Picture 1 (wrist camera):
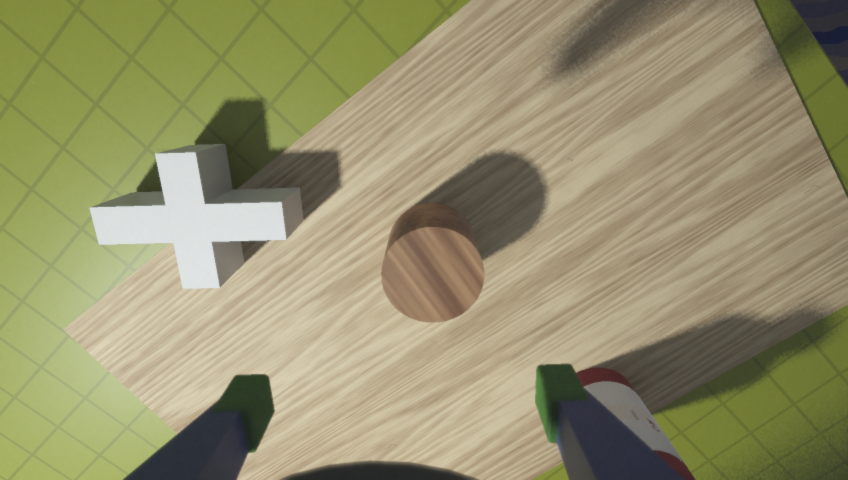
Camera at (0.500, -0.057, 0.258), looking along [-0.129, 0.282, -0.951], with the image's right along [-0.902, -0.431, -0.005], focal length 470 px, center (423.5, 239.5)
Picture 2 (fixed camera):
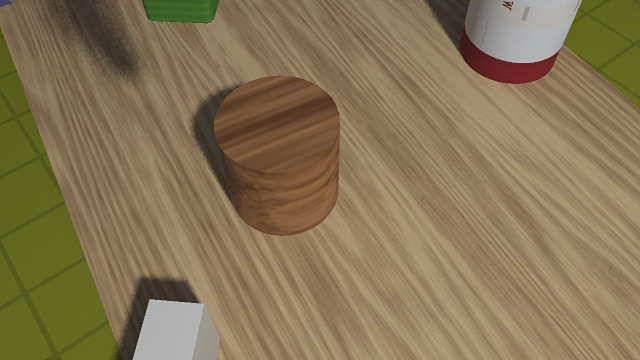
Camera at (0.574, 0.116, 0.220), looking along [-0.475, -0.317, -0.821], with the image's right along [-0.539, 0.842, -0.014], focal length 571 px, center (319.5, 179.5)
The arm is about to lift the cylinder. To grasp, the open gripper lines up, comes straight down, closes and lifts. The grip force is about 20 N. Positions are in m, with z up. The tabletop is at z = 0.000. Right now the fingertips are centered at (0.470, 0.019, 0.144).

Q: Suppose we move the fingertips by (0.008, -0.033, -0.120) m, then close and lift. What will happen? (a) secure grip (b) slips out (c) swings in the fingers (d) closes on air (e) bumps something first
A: d

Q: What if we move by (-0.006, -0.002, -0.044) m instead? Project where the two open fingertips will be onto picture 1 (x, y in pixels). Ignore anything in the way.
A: (325, 323) and (525, 316)

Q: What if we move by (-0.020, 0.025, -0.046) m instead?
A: (334, 389) and (522, 383)

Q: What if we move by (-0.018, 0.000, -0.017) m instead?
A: (340, 380) and (570, 372)

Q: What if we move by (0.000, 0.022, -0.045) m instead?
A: (289, 365) and (481, 358)
